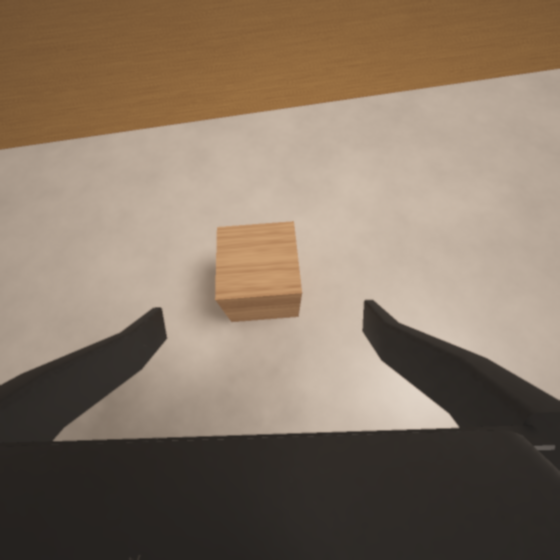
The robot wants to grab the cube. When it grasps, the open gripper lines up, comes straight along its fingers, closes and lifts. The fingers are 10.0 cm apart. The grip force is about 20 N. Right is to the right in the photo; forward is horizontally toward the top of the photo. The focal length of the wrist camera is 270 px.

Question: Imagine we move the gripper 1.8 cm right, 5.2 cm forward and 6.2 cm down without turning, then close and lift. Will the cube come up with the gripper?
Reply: No.

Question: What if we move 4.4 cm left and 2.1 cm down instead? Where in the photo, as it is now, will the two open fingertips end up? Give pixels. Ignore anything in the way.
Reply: (105, 333) and (277, 327)

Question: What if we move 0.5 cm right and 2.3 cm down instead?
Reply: (189, 333) and (361, 327)

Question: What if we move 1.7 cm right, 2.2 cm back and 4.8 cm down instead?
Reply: (216, 376) and (374, 371)

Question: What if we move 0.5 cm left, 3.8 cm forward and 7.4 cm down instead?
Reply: (204, 300) and (326, 295)

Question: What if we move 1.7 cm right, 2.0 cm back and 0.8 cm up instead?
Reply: (187, 363) and (410, 355)

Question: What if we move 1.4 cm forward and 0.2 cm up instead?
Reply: (167, 296) and (360, 288)

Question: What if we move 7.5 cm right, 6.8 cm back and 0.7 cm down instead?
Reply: (319, 483) and (555, 476)
